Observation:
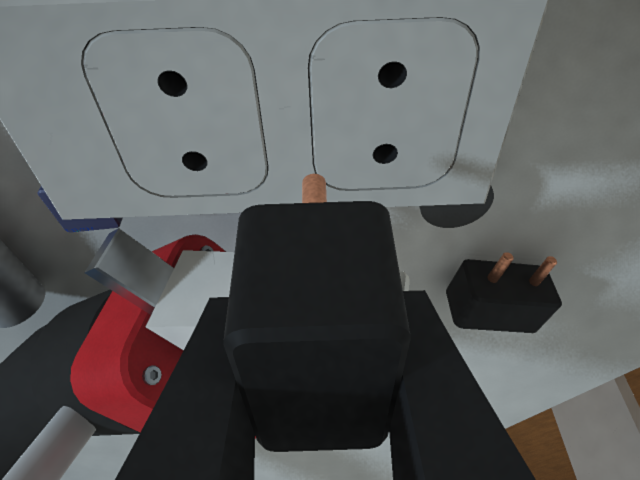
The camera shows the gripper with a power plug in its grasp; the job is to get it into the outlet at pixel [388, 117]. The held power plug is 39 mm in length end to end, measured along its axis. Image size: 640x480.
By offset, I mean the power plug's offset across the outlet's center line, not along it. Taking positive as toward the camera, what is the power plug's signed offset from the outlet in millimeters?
-9.0 mm
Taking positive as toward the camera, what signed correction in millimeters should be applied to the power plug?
+9.0 mm
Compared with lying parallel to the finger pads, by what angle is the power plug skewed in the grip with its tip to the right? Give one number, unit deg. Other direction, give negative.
0
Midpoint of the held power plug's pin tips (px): (315, 216)
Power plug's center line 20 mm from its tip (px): (317, 299)
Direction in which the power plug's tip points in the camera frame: [-0.03, -0.75, 0.67]
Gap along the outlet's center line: 17.5 mm
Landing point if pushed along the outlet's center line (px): (314, 161)
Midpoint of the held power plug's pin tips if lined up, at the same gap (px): (400, 172)
